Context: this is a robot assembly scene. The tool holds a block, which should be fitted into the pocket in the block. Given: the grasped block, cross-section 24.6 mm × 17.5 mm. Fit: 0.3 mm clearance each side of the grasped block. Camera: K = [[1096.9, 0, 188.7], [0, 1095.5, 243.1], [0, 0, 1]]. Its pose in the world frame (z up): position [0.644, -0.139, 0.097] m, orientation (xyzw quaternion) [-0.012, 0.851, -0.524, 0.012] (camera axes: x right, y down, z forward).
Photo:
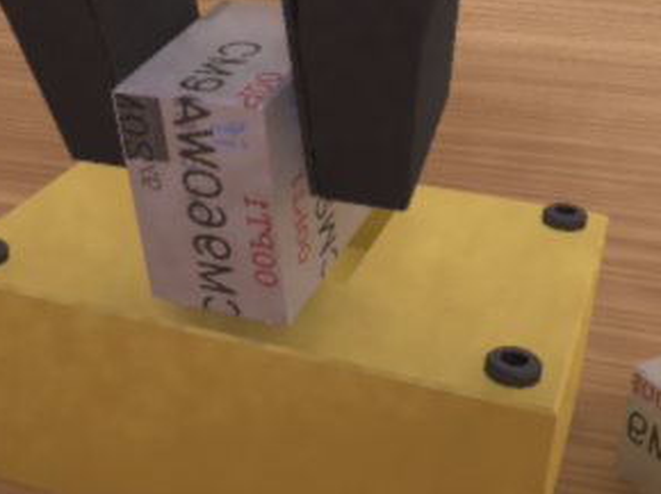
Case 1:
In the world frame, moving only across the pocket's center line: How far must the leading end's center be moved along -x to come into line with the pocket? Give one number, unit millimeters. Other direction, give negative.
6.7
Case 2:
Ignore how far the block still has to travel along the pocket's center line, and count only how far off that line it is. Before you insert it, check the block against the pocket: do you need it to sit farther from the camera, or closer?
Farther
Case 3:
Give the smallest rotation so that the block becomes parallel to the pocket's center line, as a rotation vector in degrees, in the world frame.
[6, -7, 0]
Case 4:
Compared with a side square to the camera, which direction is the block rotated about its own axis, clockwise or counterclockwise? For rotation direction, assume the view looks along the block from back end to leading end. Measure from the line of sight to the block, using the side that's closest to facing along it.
clockwise
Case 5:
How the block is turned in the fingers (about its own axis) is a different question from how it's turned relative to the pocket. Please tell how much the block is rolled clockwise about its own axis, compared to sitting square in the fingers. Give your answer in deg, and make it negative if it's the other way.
5
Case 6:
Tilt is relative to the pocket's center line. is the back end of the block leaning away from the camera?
no
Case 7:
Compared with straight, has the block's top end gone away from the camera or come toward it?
Toward
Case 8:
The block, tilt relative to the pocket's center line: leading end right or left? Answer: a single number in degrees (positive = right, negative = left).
7
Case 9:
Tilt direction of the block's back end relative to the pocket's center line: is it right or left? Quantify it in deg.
7° left
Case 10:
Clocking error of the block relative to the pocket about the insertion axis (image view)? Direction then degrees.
CW 5 deg
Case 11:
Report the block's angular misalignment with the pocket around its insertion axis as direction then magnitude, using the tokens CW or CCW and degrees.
CW 5
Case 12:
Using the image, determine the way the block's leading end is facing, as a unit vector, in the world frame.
[-0.13, -0.11, -0.99]
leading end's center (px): (265, 256)
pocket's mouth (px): (309, 230)
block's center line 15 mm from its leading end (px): (251, 148)
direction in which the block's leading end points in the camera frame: [0.14, 0.83, 0.54]
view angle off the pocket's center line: 64°
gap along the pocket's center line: 4.8 mm
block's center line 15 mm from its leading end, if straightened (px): (268, 141)
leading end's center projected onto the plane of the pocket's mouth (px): (264, 291)
